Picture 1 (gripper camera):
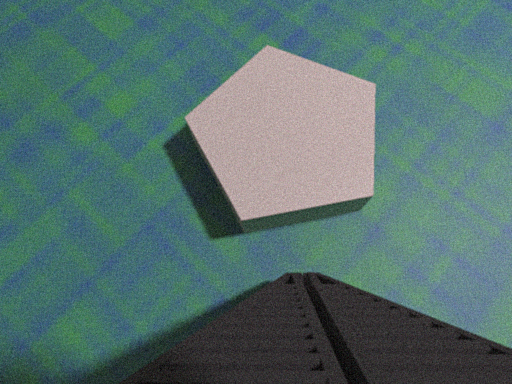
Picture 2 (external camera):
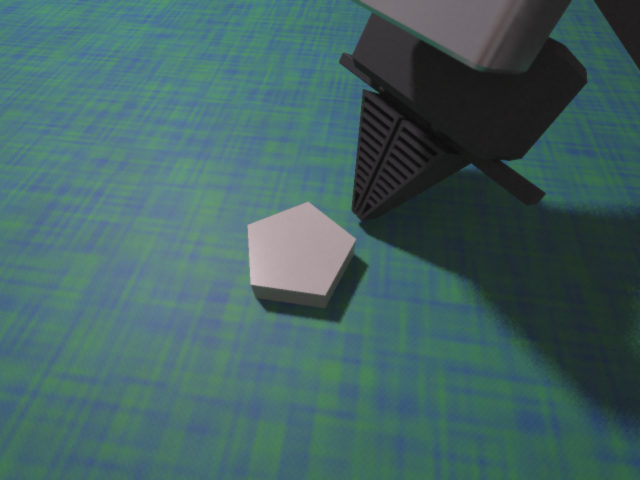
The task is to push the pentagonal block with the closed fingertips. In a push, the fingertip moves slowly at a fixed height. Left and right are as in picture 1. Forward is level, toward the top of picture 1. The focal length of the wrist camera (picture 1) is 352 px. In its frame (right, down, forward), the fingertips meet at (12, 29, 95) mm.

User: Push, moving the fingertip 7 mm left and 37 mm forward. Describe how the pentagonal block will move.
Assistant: It slides, and turns clockwise by about 15° (seen from above).

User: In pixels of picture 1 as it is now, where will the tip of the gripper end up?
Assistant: (273, 172)

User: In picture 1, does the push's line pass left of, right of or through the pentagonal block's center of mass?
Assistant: Left of it
